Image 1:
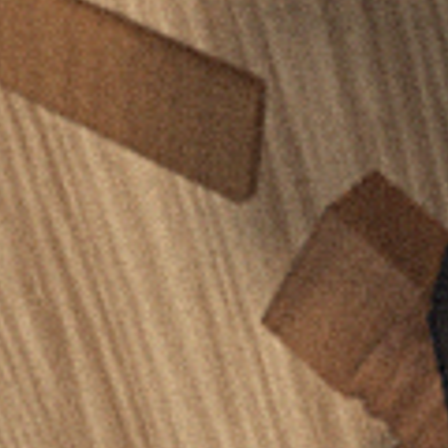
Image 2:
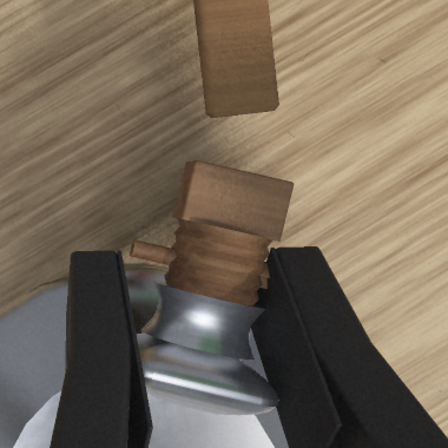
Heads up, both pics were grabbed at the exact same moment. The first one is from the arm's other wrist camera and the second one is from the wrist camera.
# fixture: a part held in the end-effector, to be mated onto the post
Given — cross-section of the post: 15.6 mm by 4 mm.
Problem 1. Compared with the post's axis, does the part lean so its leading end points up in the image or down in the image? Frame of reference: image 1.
up

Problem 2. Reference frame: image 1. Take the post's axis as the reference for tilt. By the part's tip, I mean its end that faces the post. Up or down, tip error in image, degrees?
Up 15°

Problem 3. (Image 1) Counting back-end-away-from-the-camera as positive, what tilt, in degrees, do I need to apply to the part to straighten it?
-13 degrees

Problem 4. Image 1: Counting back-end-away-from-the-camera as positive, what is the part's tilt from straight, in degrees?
13 degrees

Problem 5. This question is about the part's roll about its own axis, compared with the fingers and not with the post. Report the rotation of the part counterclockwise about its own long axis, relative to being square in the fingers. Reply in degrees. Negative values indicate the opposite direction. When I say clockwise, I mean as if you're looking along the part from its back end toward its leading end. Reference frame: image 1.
1

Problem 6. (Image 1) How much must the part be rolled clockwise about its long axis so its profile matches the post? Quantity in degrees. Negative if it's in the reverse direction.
4

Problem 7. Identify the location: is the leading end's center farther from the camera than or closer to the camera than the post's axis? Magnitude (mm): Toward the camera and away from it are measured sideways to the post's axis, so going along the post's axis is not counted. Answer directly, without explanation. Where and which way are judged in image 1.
closer, 1 mm

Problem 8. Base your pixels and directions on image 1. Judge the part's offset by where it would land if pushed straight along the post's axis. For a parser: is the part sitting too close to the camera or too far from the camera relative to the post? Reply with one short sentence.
It is too close to the camera.
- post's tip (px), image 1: (257,146)
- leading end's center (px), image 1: (315,247)
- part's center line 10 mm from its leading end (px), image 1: (389,312)
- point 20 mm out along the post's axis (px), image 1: (418,222)
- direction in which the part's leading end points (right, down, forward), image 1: [-0.70, -0.66, 0.28]
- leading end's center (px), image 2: (238,171)
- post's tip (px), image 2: (243,114)
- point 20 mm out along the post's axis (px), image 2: (253,207)
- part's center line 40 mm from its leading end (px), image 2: (193,360)
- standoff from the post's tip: 12 mm
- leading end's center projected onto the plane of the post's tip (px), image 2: (232,114)
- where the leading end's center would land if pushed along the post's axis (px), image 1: (222,200)
